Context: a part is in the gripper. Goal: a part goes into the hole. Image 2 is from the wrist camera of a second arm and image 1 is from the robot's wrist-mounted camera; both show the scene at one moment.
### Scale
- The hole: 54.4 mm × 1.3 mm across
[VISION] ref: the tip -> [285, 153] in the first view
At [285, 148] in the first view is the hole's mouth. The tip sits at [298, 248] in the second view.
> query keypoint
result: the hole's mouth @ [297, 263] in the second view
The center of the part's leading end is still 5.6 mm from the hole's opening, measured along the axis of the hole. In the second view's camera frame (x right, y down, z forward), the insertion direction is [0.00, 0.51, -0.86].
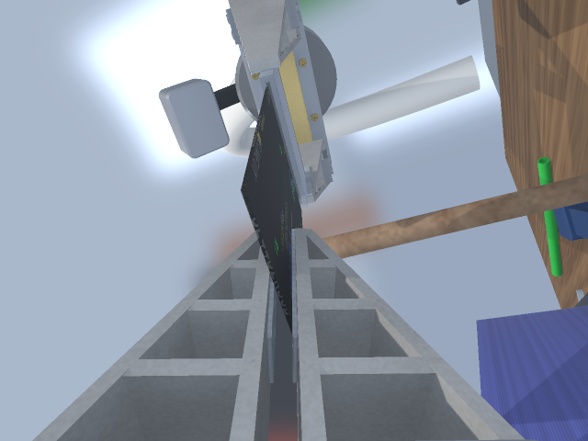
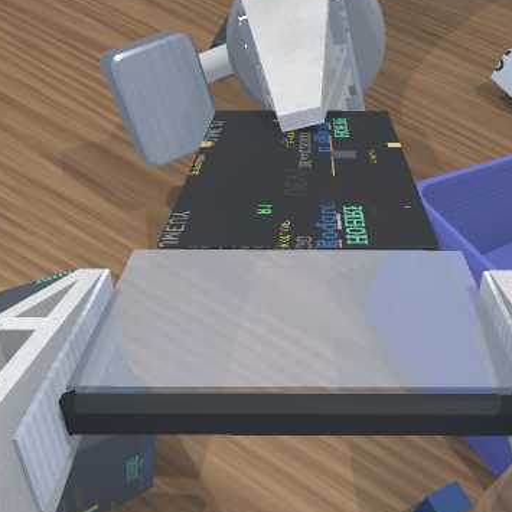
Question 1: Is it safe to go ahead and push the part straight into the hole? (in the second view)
Yes. It's lined up and straight, so guide it straight in.

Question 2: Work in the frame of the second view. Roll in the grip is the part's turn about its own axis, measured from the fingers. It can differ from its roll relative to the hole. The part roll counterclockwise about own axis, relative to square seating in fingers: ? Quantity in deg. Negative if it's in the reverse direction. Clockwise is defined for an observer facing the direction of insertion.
13.9
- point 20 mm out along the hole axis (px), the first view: [285, 167]
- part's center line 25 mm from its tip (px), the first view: [284, 179]
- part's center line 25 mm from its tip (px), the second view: [299, 193]
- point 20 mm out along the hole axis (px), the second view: [299, 214]
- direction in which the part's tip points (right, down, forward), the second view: [0.00, 0.51, -0.86]
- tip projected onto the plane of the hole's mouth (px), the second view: [298, 263]
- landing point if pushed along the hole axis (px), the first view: [285, 148]

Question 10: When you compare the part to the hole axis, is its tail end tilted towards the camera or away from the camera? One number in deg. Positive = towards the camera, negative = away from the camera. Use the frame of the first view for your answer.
0.0
